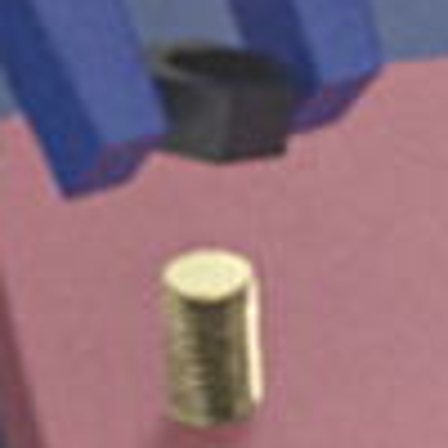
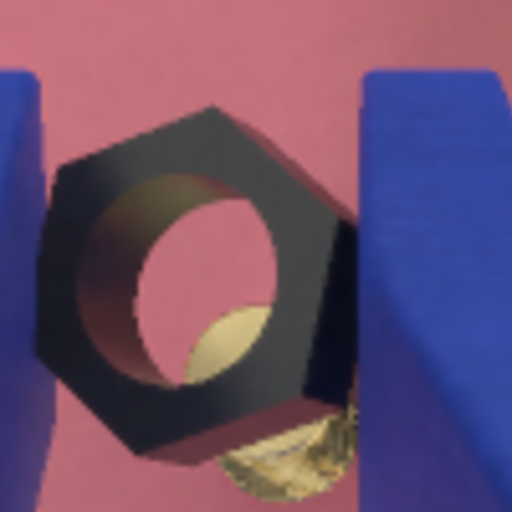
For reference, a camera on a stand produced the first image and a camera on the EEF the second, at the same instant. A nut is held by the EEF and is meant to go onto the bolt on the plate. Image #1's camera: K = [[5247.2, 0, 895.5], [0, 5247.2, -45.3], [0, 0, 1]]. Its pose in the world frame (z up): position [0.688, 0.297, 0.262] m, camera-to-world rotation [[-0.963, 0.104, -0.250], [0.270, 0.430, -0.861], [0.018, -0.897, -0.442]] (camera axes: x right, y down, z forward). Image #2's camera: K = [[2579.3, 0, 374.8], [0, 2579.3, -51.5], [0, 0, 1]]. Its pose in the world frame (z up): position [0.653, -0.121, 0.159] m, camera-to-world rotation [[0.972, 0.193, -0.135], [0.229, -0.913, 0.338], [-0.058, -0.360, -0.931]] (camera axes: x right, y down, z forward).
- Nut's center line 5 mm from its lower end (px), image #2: (190, 284)
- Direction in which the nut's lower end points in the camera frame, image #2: [0.28, 0.25, 0.93]
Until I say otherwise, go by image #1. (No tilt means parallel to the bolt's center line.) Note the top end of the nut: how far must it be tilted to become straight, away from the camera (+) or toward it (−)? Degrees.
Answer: -10°
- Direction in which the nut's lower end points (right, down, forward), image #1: [-0.17, 0.95, 0.25]
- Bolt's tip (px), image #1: (207, 273)
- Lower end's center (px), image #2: (230, 299)
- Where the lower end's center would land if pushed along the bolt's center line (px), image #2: (260, 364)
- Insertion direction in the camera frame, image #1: [-0.02, 0.90, 0.44]
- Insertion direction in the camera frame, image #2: [0.06, 0.36, 0.93]
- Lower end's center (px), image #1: (205, 140)
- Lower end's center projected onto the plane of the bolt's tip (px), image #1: (211, 277)
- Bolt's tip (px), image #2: (260, 379)
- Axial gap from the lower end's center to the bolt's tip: 14 mm
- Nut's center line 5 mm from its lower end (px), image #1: (212, 84)
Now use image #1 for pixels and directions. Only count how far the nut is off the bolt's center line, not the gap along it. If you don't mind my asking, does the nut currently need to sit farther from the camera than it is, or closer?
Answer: farther
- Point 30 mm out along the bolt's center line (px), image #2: (182, 217)
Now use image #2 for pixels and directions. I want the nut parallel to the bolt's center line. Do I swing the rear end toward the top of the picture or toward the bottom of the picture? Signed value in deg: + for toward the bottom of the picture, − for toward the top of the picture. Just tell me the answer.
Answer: -6
